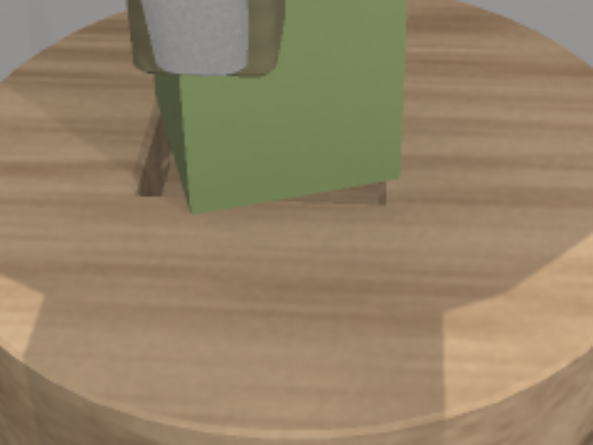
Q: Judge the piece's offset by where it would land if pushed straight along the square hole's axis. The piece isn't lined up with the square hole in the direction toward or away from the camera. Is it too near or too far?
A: Too near
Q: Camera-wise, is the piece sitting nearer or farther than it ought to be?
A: nearer
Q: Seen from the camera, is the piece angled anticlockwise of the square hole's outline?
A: Yes
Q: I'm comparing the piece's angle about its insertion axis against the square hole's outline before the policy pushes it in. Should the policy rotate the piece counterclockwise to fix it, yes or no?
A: No.
